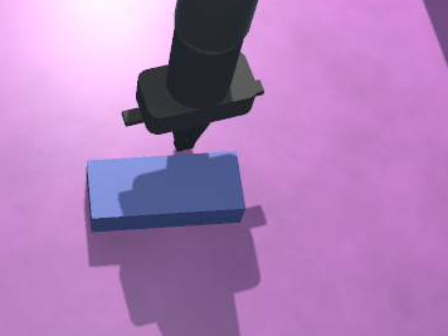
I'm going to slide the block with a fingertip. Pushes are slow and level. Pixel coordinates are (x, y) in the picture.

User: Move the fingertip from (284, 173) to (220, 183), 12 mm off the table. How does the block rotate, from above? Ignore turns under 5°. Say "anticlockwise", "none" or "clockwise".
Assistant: none
